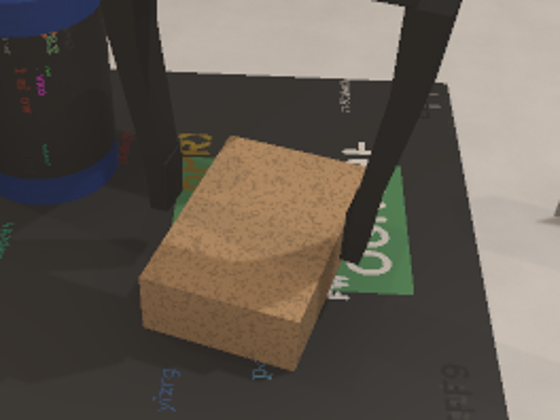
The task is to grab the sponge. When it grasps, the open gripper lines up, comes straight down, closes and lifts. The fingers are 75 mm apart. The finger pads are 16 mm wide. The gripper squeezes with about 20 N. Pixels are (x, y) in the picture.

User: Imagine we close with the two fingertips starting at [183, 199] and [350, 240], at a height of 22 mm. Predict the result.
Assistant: It's held firmly, and lifts cleanly.
